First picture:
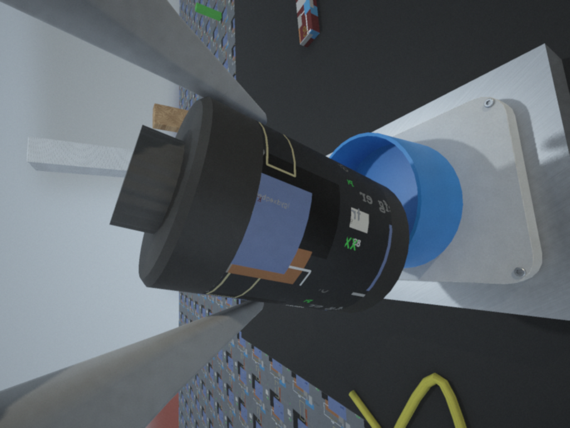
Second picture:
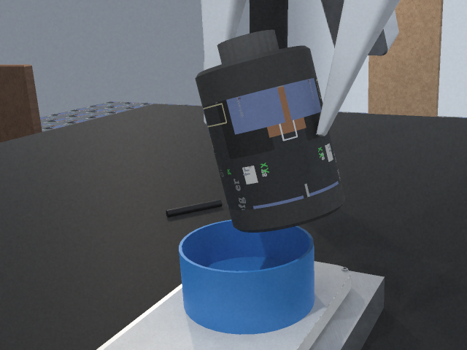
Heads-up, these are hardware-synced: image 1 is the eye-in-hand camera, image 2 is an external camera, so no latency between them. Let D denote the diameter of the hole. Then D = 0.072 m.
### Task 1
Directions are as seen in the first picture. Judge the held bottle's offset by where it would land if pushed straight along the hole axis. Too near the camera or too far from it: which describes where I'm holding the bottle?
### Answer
Too near the camera.

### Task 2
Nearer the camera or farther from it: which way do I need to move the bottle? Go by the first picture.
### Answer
Farther from it.

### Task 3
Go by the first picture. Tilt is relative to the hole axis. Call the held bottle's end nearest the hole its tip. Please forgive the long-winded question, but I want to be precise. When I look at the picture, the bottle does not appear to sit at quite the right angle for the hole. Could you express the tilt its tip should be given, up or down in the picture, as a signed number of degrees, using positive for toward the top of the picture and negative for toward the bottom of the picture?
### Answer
+14.4°

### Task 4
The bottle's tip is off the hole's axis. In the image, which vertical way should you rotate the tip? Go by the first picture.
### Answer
Up

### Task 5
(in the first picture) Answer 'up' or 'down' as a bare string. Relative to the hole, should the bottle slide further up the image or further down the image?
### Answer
up
